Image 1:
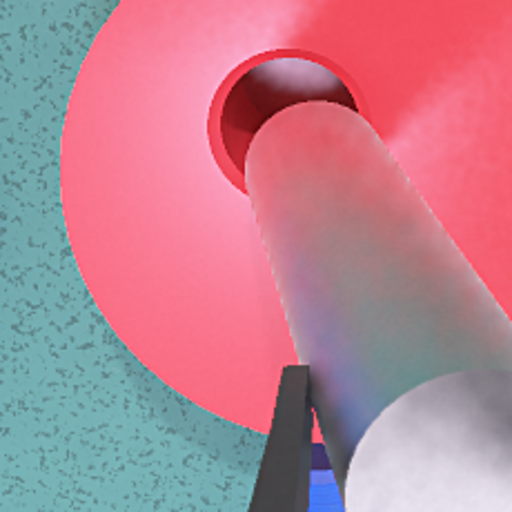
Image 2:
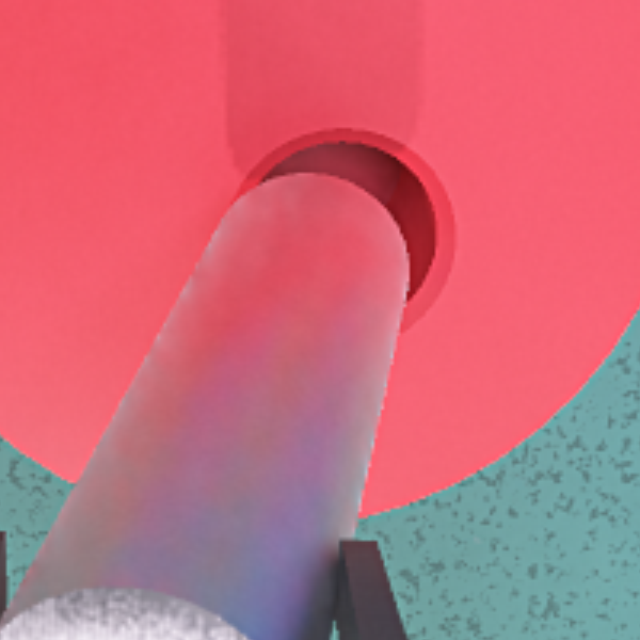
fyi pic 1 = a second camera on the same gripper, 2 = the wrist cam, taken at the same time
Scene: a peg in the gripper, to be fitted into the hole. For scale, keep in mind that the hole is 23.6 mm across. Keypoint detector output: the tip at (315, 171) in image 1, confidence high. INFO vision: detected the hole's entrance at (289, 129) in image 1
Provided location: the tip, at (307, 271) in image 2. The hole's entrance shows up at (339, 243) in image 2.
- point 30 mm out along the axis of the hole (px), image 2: (358, 319)
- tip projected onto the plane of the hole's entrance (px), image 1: (318, 138)
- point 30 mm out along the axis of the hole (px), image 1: (280, 183)

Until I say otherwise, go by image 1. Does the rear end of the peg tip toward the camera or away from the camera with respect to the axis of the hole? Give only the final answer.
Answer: toward

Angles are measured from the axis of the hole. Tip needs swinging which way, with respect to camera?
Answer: Toward the camera.
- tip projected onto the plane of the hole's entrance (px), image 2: (299, 227)

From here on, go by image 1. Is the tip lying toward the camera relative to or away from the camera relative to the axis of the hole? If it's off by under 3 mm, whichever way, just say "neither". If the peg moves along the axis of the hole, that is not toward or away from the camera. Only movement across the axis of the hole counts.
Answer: neither

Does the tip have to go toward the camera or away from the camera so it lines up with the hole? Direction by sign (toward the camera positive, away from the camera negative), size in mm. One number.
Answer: 0.8

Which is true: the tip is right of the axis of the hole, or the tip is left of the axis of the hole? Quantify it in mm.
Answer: right, 5.1 mm

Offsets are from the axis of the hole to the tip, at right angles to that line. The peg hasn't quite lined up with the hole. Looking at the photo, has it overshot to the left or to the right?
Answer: It has overshot to the right.

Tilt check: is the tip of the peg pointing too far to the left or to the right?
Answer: left
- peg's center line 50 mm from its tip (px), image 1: (369, 278)
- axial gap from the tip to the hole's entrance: 18.6 mm

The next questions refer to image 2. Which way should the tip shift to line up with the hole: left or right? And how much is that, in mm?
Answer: right, 4.2 mm

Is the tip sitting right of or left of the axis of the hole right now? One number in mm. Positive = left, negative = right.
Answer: 4.2
